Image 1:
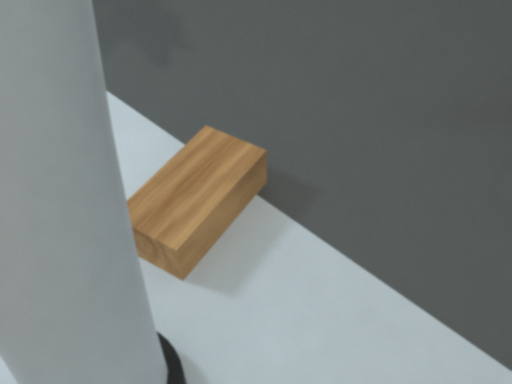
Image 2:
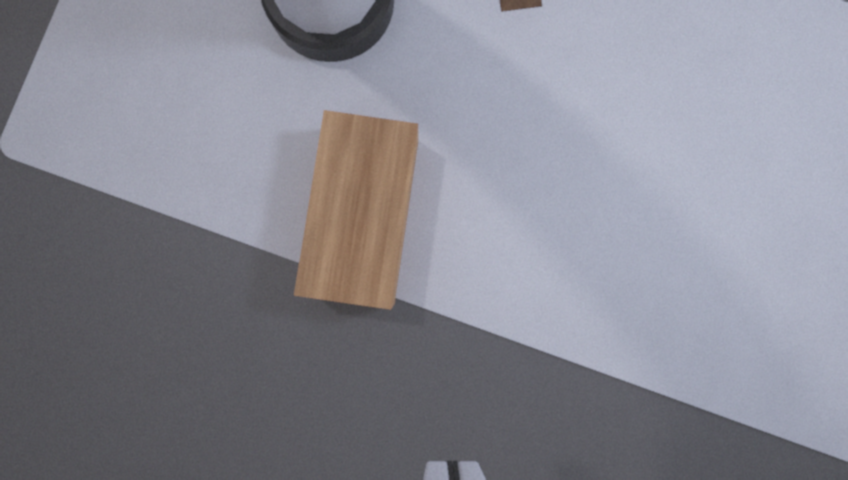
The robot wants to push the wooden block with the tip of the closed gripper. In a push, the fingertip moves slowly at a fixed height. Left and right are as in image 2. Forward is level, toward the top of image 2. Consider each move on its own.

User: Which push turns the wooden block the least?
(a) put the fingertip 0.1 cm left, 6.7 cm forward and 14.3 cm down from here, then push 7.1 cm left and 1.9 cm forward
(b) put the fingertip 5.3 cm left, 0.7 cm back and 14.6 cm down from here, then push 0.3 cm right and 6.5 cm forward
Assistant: (b)

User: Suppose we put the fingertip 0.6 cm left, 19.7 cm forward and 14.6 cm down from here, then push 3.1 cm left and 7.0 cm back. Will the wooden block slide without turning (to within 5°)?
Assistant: Yes

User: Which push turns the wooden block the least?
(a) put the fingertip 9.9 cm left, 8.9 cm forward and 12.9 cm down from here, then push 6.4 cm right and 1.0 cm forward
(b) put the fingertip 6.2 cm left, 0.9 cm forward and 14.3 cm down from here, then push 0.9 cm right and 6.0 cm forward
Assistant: (b)

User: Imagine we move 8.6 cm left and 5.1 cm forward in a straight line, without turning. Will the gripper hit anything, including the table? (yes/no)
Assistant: no

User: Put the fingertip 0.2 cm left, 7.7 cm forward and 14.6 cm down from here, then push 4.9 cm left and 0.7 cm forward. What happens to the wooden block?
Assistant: It slides, and turns clockwise by about 30° (seen from above).

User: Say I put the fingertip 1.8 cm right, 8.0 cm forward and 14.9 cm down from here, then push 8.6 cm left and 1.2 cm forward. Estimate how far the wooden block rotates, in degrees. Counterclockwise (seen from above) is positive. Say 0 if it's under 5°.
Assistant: -40

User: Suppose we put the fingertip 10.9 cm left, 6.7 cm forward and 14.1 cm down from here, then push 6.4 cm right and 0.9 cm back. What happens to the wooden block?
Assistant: It slides, and turns counterclockwise by about 35° (seen from above).

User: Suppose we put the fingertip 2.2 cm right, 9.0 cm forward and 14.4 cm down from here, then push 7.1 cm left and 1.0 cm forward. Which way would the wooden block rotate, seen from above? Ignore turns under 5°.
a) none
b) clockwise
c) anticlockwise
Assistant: a

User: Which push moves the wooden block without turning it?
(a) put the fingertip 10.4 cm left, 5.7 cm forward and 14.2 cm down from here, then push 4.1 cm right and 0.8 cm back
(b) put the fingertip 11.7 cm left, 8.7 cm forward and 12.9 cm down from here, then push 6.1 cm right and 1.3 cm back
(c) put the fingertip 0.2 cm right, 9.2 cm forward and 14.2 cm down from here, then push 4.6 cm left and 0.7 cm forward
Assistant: (c)
